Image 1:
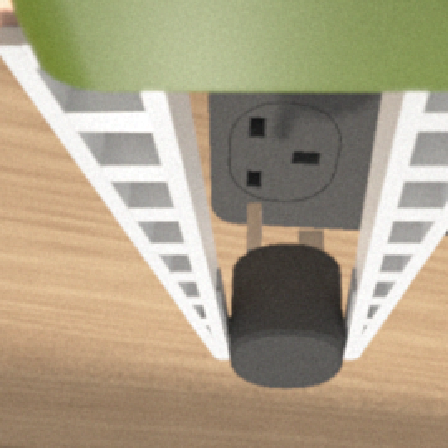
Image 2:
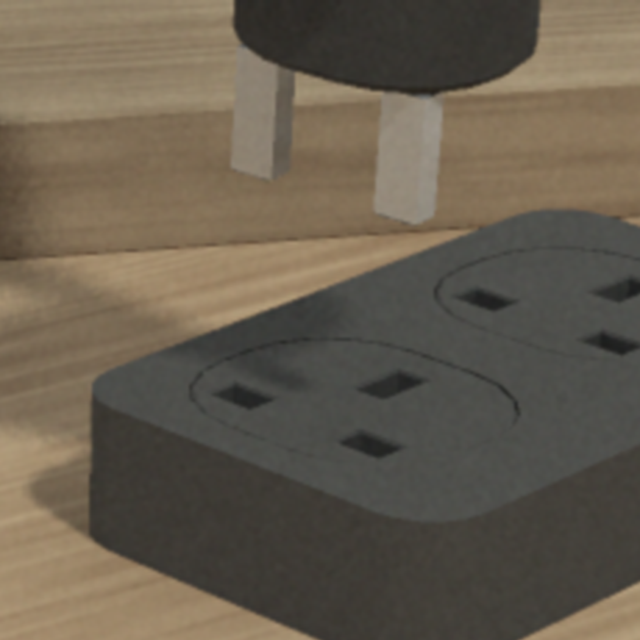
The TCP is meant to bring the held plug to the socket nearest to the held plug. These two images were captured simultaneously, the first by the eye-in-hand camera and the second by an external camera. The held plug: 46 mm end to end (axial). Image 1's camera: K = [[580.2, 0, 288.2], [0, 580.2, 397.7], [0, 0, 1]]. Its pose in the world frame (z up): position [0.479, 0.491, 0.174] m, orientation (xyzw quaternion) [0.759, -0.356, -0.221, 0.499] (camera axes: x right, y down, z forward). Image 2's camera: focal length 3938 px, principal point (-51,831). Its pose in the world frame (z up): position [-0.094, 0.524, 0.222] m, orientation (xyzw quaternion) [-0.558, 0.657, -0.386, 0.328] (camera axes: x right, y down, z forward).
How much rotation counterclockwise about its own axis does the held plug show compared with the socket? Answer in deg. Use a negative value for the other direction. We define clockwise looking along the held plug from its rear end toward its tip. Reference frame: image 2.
6

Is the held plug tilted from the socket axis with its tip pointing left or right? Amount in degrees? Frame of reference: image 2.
1 degree left

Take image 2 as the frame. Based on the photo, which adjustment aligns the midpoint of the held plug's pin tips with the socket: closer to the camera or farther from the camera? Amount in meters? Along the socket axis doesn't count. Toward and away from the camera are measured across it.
0.000 m

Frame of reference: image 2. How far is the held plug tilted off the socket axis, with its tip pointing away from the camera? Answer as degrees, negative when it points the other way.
2
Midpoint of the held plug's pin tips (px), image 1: (286,232)
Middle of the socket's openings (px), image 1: (284,156)
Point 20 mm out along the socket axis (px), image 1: (285,202)
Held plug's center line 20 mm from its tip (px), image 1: (286,286)
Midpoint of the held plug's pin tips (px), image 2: (374,174)
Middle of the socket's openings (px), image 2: (353,399)
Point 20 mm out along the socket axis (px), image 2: (361,255)
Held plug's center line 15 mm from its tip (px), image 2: (382,61)
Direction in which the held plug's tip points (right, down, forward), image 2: [-0.01, 0.86, 0.52]
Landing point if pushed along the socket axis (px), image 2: (362,400)
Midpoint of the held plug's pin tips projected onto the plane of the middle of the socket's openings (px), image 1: (285,159)

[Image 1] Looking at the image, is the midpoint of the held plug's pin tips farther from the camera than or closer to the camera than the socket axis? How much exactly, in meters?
0.001 m farther
